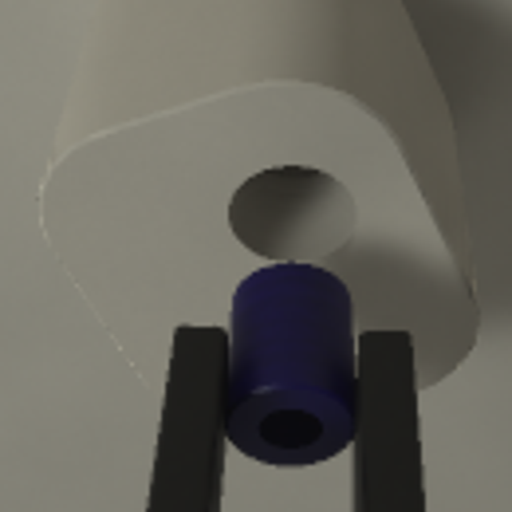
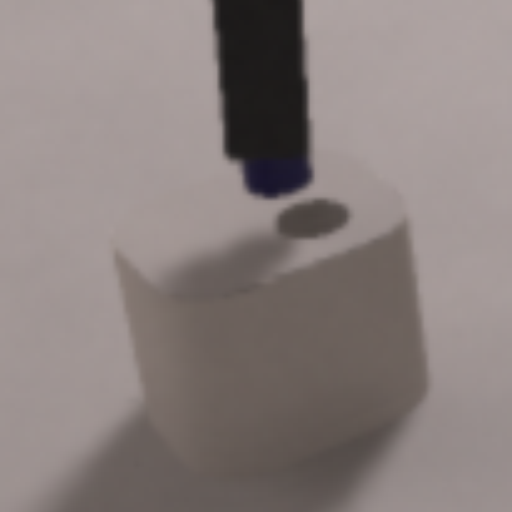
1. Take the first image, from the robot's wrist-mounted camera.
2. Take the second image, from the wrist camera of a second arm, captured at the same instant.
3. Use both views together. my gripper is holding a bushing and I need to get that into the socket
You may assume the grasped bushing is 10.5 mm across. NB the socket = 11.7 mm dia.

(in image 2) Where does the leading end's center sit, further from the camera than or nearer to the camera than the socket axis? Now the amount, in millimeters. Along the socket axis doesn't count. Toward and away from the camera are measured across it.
0.0 mm
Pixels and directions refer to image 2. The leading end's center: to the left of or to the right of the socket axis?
Left
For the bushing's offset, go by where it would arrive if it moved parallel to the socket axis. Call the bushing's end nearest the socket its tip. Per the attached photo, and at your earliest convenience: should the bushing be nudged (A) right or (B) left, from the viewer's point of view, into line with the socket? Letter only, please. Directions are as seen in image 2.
A
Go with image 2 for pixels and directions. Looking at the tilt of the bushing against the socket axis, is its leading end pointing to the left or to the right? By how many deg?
Right, 0.1°
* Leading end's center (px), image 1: (291, 305)
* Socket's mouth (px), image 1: (292, 215)
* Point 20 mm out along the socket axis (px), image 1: (286, 374)
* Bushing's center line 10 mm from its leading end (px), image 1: (291, 387)
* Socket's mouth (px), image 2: (312, 219)
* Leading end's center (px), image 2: (278, 179)
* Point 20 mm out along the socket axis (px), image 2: (294, 104)
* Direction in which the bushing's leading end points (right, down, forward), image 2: [0.07, 0.87, 0.49]
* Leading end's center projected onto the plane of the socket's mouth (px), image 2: (285, 223)
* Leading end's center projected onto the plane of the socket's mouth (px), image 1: (293, 249)
